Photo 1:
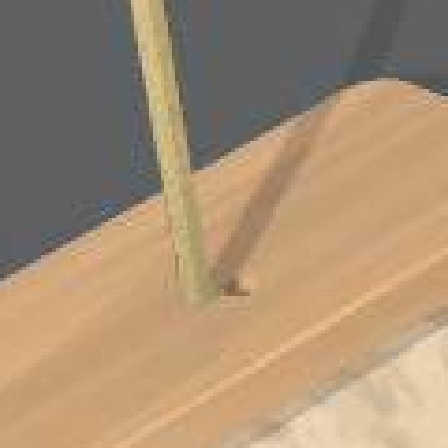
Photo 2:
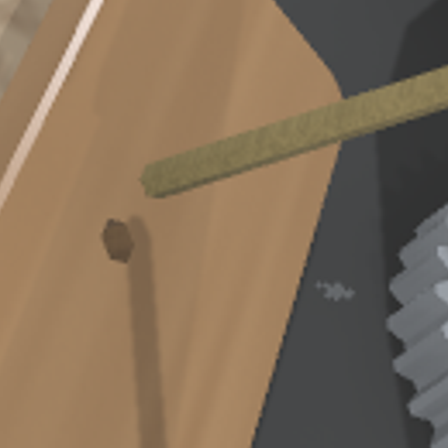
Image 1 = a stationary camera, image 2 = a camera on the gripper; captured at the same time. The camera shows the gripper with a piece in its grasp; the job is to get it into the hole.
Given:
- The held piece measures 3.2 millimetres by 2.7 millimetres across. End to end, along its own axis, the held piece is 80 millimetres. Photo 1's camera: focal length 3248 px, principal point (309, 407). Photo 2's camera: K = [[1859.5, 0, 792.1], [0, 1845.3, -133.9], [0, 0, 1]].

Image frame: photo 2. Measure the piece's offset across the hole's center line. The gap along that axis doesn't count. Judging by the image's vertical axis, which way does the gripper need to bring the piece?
Down
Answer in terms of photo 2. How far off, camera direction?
4 mm too far from the camera.
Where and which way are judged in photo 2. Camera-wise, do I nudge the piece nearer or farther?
nearer
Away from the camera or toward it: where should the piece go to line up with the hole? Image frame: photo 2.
Toward it
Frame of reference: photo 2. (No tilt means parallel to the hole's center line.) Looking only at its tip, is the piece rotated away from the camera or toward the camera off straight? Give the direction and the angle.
Away from the camera, 2°
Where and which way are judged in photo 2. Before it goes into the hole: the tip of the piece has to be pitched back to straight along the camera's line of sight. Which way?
Toward the lens
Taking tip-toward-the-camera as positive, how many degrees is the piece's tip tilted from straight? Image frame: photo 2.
-2 degrees
